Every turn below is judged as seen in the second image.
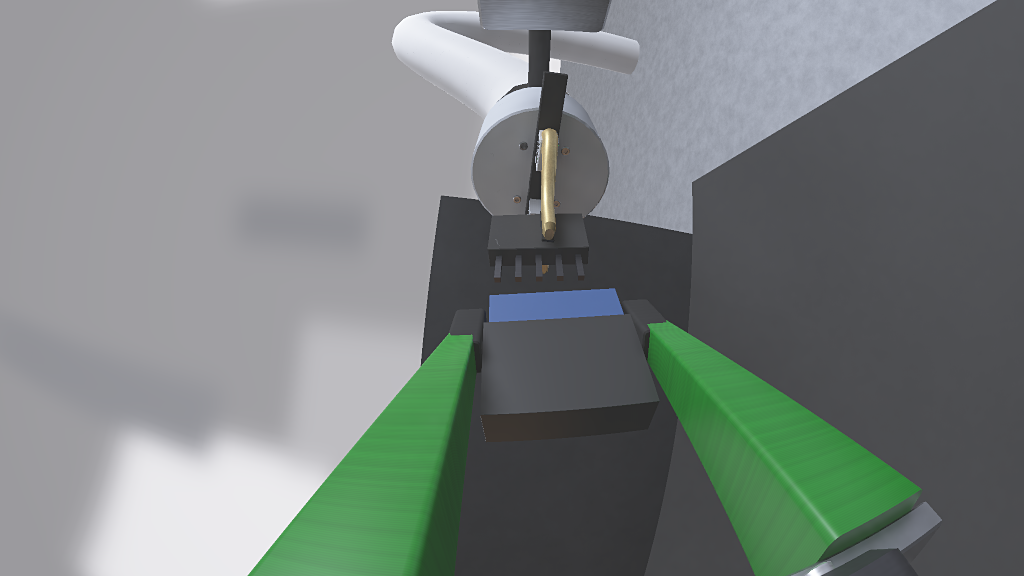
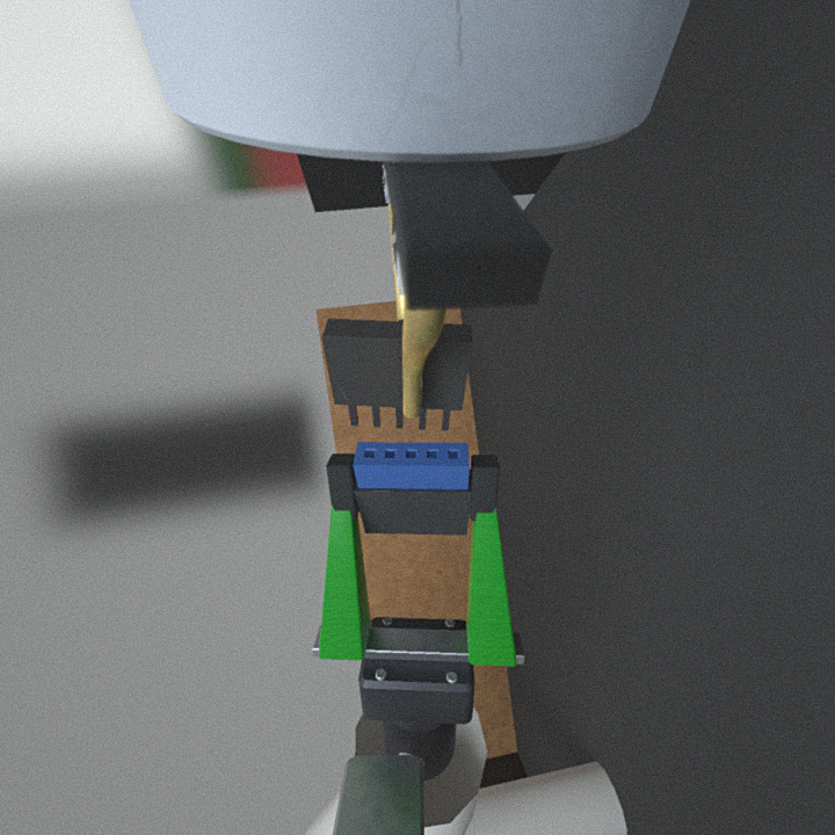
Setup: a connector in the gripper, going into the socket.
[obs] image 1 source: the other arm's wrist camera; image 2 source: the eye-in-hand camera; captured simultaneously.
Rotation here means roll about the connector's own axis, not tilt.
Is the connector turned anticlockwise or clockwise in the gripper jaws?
clockwise
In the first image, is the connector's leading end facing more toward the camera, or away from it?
toward
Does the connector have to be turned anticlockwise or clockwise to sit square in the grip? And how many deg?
anticlockwise, 8.7 degrees
